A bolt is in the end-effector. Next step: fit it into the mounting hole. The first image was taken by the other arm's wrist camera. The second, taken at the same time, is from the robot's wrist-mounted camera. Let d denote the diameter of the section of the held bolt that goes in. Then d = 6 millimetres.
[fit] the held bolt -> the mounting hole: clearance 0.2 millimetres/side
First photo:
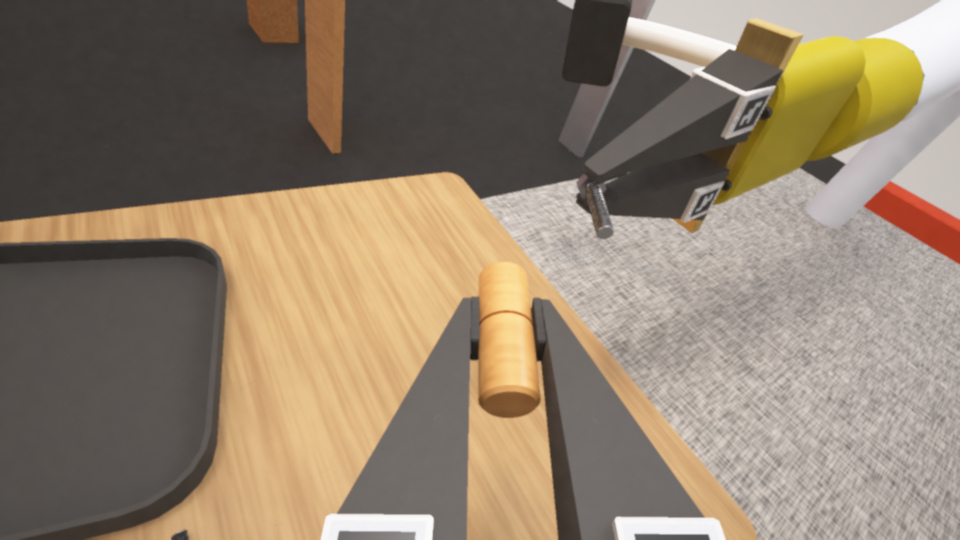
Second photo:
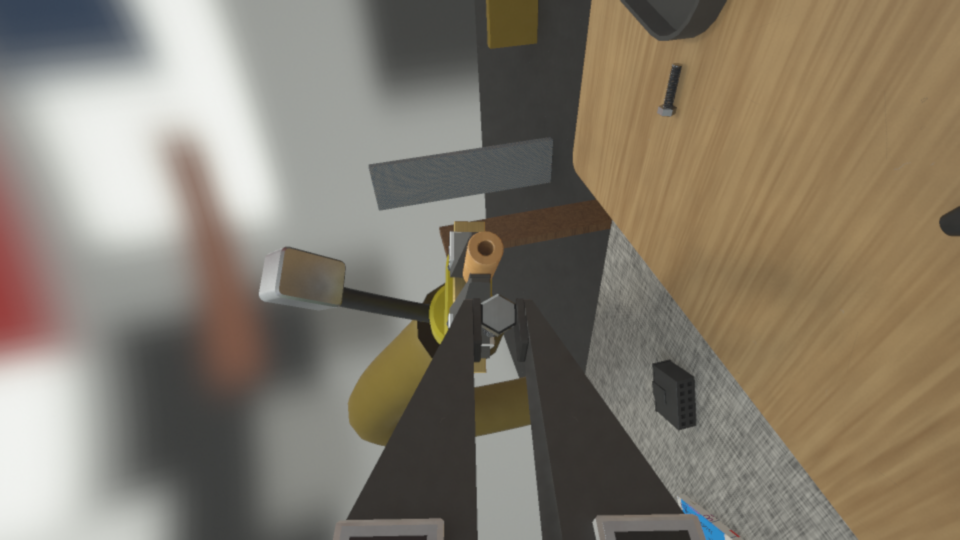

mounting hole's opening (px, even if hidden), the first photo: [502, 278]
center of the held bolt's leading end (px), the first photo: [605, 233]
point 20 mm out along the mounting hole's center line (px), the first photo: [500, 234]
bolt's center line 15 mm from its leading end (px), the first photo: [597, 204]
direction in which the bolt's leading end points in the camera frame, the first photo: [0.00, 0.73, -0.68]
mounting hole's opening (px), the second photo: [485, 247]
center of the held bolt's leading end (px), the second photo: [491, 328]
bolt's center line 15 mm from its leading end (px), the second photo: [494, 321]
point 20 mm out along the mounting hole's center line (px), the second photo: [491, 229]
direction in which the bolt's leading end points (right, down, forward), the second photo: [-0.04, 0.27, 0.96]
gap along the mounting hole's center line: 21.4 mm
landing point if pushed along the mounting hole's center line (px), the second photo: [484, 336]
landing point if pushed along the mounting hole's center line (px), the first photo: [620, 279]

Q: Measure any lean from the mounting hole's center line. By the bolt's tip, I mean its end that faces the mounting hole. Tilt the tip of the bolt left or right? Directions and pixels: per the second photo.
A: Left

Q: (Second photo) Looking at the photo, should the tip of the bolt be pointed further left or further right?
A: It should be pointed further left.

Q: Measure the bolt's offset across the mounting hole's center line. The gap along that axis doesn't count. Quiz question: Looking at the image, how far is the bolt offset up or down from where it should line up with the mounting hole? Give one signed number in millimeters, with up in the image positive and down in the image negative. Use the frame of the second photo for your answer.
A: -34.7 mm

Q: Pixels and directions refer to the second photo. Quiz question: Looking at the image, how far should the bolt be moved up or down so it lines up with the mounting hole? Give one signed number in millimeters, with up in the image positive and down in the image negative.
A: +34.7 mm
